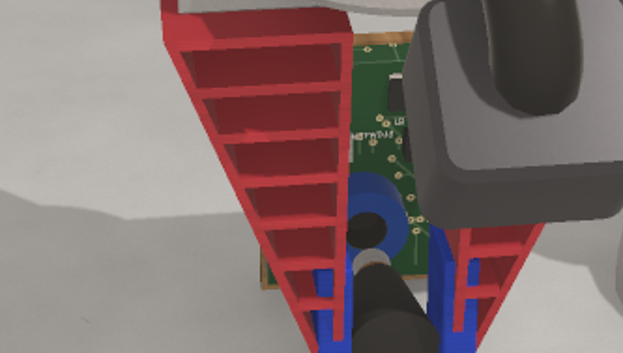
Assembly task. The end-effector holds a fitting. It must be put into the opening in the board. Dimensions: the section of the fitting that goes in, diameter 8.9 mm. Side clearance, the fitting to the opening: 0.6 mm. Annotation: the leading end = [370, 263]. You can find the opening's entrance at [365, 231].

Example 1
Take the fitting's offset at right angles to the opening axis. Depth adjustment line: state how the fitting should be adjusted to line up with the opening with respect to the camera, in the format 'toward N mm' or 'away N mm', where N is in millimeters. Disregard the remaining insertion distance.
toward 3.6 mm
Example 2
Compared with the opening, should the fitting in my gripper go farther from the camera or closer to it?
It should go closer to the camera.
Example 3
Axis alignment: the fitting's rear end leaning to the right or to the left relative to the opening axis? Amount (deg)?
0°
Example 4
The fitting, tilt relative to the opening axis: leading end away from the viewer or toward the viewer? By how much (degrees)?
0°
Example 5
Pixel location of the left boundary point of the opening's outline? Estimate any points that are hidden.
[345, 236]
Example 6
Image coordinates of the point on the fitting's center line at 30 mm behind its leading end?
[391, 340]
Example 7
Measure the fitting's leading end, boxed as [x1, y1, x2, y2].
[353, 248, 388, 279]
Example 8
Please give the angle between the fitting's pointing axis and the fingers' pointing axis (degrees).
90°
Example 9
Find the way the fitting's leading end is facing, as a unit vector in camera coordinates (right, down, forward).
[-0.13, -0.37, 0.92]
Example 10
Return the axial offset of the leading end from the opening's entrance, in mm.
8.4 mm
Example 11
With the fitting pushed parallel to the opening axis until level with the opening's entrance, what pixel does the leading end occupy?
[365, 244]
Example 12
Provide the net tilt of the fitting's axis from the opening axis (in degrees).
0°
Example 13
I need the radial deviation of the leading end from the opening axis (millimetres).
3.7 mm
